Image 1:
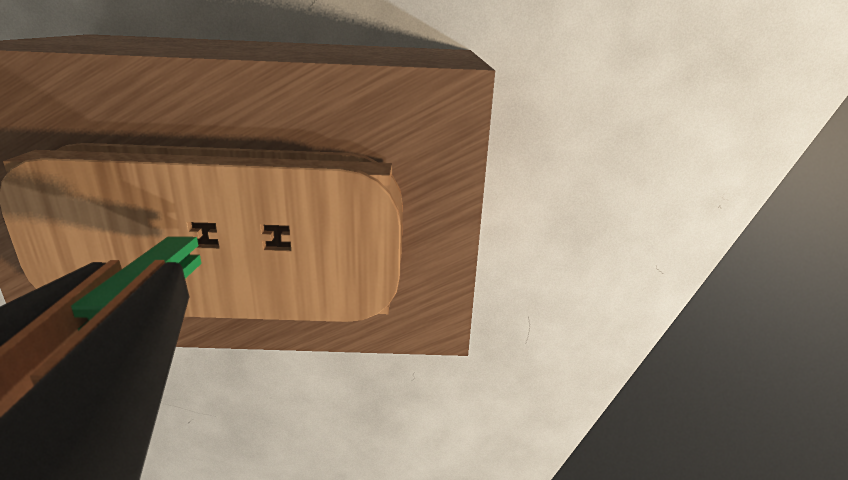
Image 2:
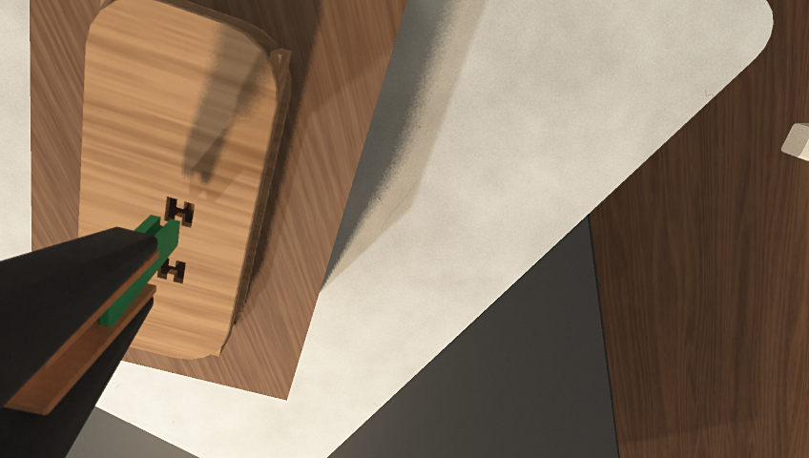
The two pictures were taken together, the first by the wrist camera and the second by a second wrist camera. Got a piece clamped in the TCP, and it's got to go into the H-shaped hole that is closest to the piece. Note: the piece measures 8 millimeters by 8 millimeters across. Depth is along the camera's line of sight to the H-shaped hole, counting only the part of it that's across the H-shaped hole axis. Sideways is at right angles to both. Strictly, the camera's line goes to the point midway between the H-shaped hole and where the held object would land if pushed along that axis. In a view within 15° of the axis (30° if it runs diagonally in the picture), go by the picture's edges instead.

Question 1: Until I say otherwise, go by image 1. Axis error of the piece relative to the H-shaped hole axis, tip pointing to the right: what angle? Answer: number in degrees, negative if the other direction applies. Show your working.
Tip at (185, 249)
10 mm back along its center line: (167, 264)
If it were straight, that would be at (168, 266)
The difference has a component of 2.3 px to the left
At about 4.15 px/mm, that's 2.3 / 4.15 = 0.6 mm
Its back end leans asin(0.6 / 10) = 3° that way, so its tip points to the right
So: 3
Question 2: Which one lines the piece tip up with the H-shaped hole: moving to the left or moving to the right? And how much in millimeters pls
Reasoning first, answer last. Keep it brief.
Tip at (185, 249), H-shaped hole at (203, 235)
Gap along the axis ≈ 11.5 mm
Pushed straight in, it lands at (202, 232)
Its miss has a component of 2.6 px to the left
Scale that way ≈ 3.57 px/mm
Offset = 2.6 / 3.57 = 0.7 mm
So: right, 0.7 mm
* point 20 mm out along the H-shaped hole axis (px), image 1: (171, 267)
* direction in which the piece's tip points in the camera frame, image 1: [0.01, -0.36, 0.93]
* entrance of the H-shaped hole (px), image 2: (179, 212)
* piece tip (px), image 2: (165, 229)
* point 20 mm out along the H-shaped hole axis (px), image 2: (146, 241)
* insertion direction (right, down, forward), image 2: [0.00, -0.42, 0.91]
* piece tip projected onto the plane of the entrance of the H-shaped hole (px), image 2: (182, 213)
